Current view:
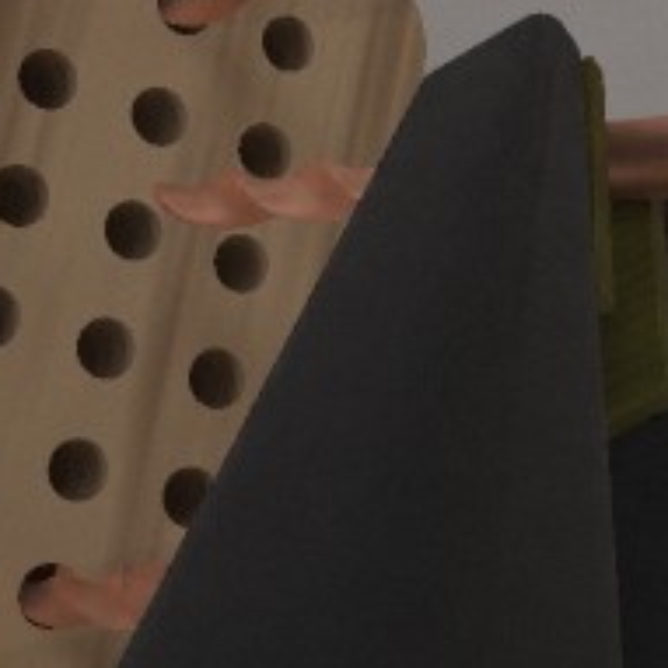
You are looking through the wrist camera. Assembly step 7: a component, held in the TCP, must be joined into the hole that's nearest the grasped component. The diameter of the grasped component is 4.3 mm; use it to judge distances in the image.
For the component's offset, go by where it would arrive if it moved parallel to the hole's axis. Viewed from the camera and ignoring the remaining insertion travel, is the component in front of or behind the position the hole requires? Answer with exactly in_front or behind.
in_front
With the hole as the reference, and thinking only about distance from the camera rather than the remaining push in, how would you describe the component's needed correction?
Further from the camera
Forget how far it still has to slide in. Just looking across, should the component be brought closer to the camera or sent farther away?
farther away
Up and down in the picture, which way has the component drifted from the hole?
Up
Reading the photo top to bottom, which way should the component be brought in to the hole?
Toward the bottom
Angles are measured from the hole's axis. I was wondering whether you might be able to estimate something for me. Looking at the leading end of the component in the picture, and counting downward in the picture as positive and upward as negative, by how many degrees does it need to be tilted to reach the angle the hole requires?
+7°
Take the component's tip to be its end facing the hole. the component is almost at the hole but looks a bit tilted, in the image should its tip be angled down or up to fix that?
its tip should be angled down.
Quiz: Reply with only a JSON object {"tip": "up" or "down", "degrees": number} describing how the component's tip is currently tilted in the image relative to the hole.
{"tip": "up", "degrees": 7}
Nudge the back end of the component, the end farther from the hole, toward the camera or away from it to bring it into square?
Toward the camera
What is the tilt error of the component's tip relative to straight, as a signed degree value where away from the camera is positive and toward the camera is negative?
-4°
